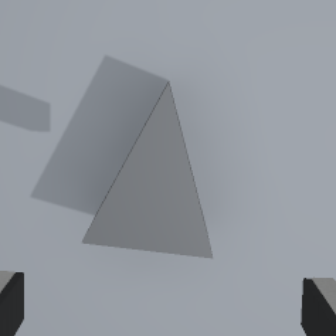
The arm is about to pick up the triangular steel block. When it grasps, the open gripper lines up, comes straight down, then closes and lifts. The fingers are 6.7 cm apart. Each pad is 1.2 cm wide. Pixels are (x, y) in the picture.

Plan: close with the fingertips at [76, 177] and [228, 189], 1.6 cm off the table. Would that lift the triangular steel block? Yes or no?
Yes
